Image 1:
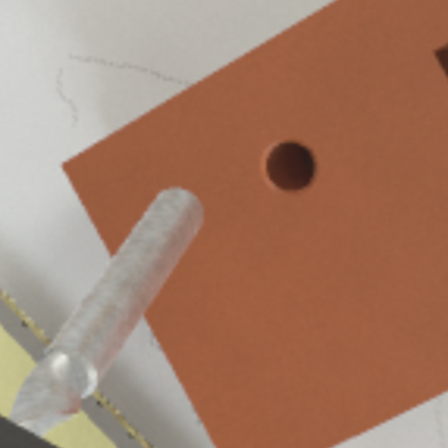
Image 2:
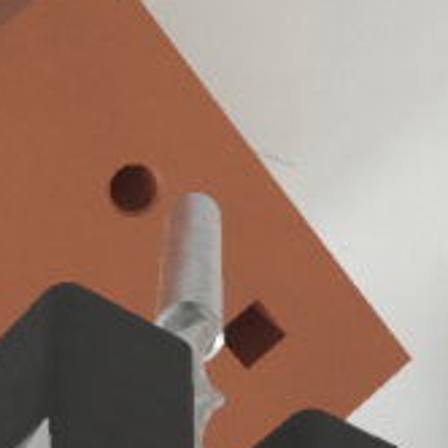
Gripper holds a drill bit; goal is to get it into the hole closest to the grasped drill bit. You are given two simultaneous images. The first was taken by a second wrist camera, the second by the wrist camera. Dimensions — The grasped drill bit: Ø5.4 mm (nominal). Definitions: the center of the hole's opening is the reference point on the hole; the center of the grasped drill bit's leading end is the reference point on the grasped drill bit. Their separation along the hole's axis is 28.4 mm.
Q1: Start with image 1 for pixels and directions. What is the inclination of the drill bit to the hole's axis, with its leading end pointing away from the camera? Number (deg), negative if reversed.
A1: -8
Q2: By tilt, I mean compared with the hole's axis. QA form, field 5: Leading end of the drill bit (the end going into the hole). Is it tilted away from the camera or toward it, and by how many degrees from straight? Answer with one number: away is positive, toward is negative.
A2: -8°
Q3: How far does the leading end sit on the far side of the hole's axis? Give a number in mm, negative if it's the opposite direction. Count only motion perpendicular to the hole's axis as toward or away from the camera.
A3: 4.5
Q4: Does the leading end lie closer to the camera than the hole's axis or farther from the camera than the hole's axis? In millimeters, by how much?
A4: farther, 4.5 mm
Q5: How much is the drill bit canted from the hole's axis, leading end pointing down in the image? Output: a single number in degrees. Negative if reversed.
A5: -18
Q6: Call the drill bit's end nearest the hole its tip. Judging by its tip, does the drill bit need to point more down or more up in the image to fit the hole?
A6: down
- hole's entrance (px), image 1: (289, 167)
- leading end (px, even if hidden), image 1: (180, 209)
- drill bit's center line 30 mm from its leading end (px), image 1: (76, 360)
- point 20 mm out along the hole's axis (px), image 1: (241, 185)
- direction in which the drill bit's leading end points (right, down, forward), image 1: [0.40, -0.50, 0.77]
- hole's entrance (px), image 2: (134, 189)
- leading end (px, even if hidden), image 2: (193, 217)
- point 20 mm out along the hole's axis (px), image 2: (187, 231)
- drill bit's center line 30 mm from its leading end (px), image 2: (188, 324)
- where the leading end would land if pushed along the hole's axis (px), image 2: (116, 158)
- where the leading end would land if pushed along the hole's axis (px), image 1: (255, 180)
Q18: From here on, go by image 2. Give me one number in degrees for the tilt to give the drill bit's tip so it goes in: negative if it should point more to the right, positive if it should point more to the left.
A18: +19°
